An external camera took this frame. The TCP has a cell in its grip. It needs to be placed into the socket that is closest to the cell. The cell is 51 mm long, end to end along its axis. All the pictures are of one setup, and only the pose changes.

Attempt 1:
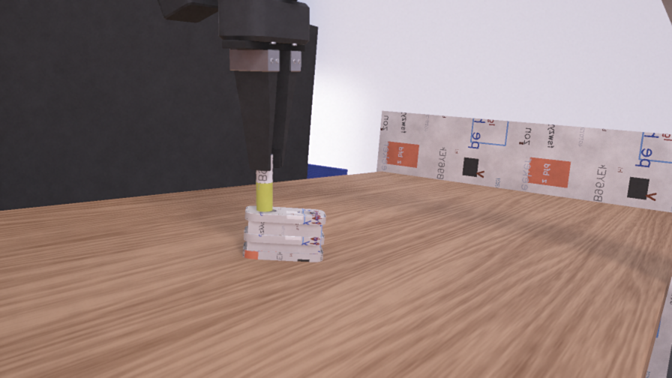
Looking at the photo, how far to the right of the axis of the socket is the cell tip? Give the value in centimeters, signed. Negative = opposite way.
-0.3
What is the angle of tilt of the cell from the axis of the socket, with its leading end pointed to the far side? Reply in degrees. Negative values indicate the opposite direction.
4

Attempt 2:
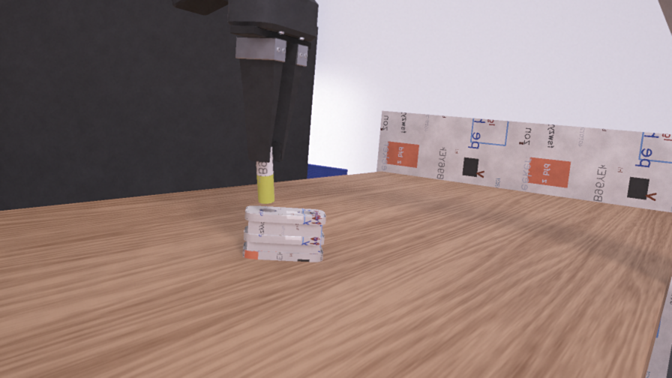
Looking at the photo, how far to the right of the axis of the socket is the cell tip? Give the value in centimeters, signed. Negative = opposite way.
-0.2
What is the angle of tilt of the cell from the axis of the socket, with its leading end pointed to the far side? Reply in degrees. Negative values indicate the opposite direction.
11

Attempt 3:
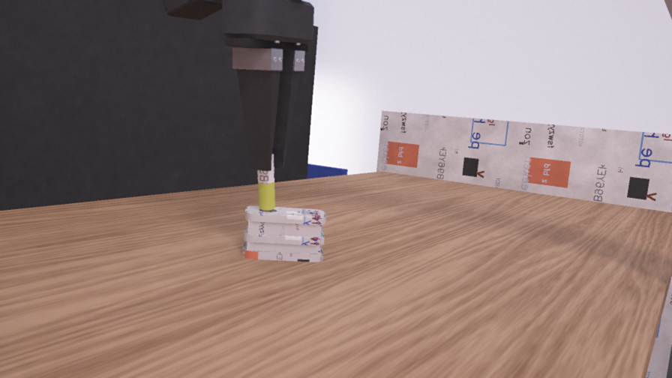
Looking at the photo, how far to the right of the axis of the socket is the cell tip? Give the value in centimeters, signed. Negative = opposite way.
-0.1
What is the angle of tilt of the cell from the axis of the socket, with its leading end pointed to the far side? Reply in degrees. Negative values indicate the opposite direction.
13

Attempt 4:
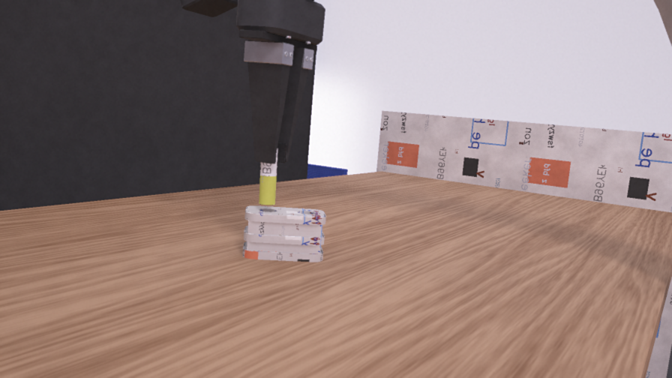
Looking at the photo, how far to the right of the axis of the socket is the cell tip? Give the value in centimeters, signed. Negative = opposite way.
-0.1
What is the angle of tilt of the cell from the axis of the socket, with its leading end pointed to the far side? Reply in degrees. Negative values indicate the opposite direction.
-1

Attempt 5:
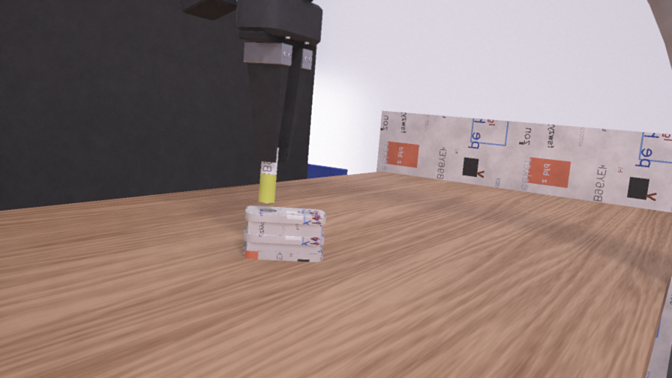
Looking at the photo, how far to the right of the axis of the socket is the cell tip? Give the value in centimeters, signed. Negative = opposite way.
-0.2
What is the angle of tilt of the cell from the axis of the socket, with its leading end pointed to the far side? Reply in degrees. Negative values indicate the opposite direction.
-8

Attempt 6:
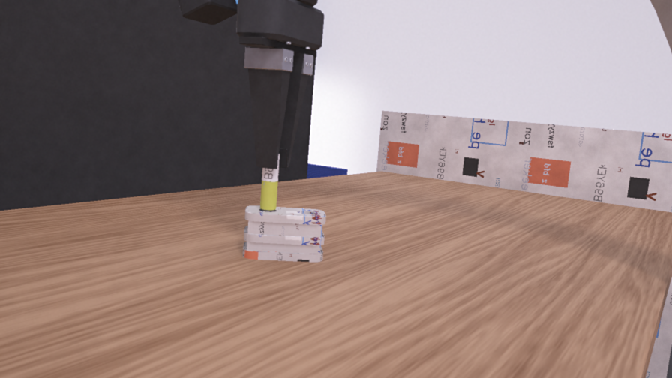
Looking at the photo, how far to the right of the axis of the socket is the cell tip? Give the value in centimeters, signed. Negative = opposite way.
0.0
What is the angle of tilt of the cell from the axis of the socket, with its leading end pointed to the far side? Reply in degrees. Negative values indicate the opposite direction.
0

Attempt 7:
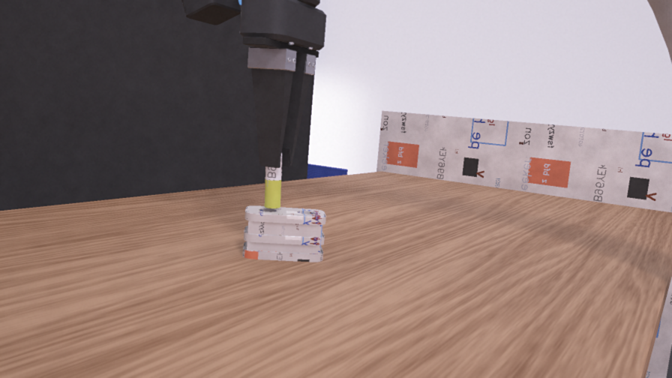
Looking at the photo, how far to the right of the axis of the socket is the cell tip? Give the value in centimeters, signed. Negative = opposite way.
0.4
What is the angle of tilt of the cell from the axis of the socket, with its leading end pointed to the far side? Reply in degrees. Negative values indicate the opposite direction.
1

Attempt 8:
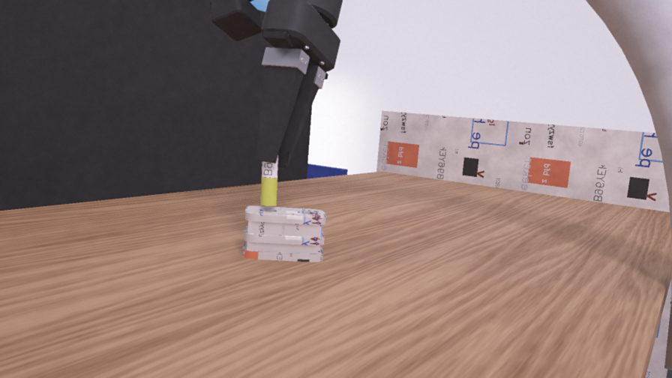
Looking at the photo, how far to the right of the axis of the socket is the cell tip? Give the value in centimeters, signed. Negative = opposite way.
0.0
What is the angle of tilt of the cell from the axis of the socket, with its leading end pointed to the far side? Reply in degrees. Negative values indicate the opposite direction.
-7
